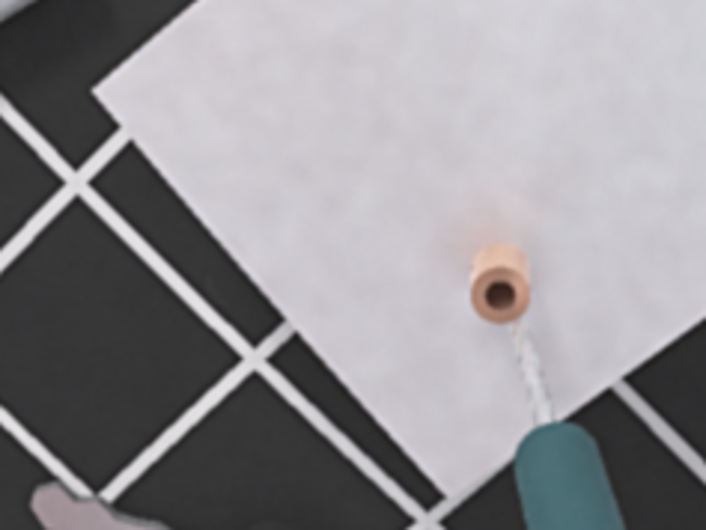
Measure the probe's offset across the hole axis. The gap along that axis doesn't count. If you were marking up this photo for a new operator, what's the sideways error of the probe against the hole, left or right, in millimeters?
Right, 2 mm
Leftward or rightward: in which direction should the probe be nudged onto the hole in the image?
Leftward
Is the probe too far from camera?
Yes
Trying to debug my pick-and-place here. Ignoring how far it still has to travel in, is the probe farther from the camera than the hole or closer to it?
Farther
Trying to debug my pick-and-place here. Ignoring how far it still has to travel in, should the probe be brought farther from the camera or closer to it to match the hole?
Closer
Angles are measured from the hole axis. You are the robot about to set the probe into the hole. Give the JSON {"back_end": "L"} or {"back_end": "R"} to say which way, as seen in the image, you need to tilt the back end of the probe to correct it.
{"back_end": "L"}
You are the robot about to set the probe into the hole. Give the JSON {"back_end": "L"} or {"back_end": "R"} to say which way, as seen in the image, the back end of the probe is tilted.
{"back_end": "R"}
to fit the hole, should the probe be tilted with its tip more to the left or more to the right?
right
